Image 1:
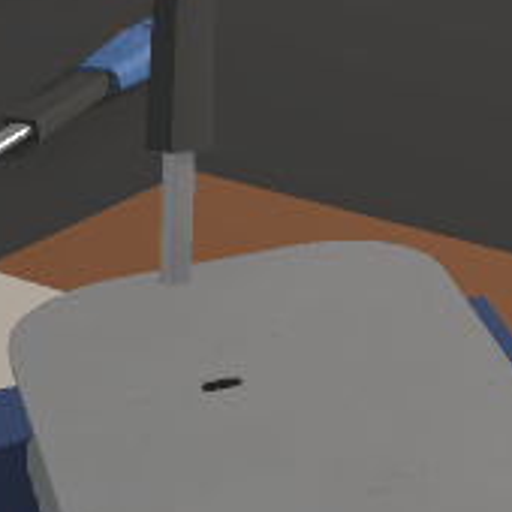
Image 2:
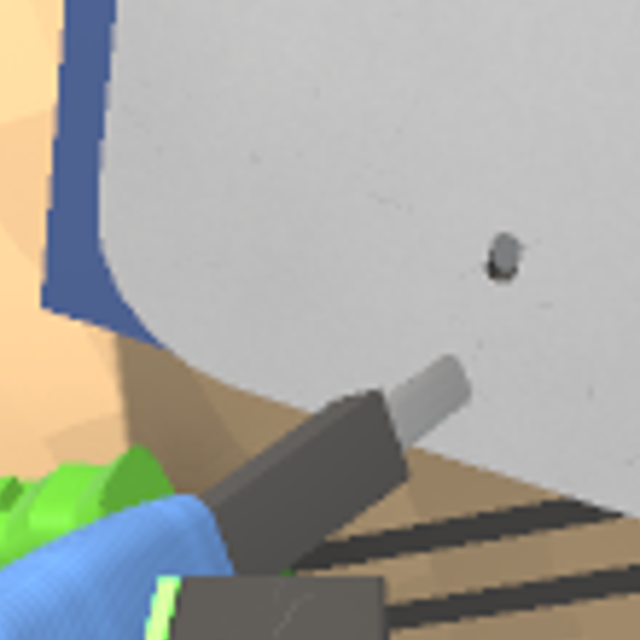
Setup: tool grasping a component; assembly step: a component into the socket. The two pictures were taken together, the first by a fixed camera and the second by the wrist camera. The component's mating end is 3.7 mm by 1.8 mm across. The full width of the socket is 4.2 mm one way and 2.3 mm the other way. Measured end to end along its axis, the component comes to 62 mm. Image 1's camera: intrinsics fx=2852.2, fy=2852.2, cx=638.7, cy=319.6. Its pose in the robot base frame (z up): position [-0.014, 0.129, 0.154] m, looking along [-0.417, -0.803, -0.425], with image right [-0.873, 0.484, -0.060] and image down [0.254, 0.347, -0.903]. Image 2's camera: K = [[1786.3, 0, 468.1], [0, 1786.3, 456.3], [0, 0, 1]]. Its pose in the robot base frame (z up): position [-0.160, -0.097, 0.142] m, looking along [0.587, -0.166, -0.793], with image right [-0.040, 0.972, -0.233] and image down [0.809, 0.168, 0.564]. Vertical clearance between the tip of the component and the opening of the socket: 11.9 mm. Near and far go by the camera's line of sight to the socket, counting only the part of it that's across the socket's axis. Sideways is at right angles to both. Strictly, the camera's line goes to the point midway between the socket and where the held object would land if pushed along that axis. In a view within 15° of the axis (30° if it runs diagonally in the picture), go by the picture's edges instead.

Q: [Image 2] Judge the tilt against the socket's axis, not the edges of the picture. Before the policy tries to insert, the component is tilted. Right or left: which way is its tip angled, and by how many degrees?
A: Right, 14 degrees

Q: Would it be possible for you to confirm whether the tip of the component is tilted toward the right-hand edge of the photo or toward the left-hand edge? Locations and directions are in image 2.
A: It is tilted toward the right-hand edge.

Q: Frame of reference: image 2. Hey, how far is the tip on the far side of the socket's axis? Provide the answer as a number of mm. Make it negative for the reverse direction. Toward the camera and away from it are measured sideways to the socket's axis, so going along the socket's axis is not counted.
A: 3.2

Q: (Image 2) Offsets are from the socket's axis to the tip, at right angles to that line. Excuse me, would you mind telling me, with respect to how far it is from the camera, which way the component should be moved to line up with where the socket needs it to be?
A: Nearer the camera

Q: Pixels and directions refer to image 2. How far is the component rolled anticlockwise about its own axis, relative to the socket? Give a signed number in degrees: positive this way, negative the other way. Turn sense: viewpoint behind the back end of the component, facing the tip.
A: 38

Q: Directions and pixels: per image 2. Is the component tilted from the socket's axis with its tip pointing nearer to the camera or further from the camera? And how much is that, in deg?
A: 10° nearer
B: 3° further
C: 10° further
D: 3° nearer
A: C

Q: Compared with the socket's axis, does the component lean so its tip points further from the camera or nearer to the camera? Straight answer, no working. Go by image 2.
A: further
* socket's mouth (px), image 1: (221, 384)
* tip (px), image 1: (174, 282)
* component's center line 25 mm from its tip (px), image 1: (183, 28)
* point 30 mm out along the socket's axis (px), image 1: (183, 105)
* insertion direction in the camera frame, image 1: [0.06, 0.90, 0.43]
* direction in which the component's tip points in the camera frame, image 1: [-0.06, 0.98, 0.17]
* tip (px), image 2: (455, 379)
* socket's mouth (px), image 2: (504, 258)
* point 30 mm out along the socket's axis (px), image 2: (395, 496)
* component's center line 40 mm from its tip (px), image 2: (140, 606)
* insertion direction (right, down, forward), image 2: [0.23, -0.56, 0.79]
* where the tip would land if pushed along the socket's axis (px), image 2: (493, 294)
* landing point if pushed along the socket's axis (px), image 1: (189, 390)
